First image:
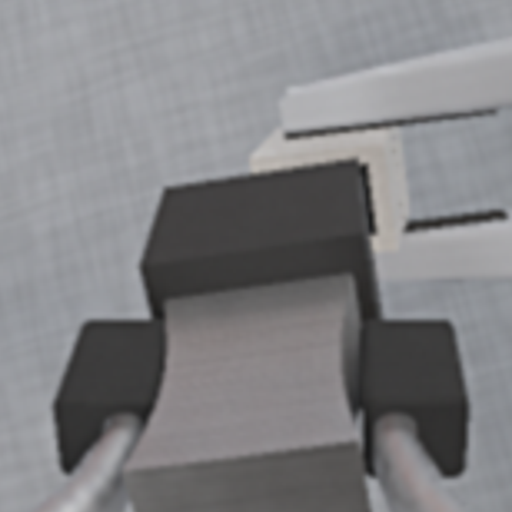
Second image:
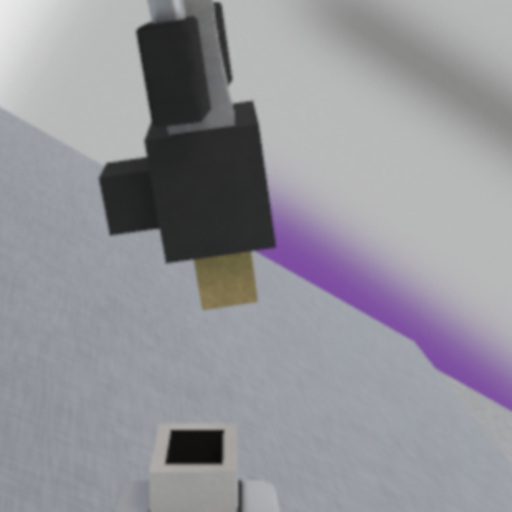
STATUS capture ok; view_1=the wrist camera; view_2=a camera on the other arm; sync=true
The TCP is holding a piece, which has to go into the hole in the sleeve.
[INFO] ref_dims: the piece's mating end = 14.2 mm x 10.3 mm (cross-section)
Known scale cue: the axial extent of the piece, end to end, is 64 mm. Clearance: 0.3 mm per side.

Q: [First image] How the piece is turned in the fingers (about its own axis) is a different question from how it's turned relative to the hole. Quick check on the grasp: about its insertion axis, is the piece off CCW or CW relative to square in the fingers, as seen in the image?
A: CCW
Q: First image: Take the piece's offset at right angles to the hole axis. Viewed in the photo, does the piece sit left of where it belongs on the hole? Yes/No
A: Yes
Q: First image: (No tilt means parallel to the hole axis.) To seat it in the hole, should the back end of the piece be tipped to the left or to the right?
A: left
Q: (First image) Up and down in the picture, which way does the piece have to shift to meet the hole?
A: Down
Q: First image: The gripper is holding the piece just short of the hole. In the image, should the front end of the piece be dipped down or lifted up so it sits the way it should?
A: down
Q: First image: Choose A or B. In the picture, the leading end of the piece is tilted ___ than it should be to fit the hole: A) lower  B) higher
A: B
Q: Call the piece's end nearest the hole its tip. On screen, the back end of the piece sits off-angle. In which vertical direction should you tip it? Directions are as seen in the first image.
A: Up
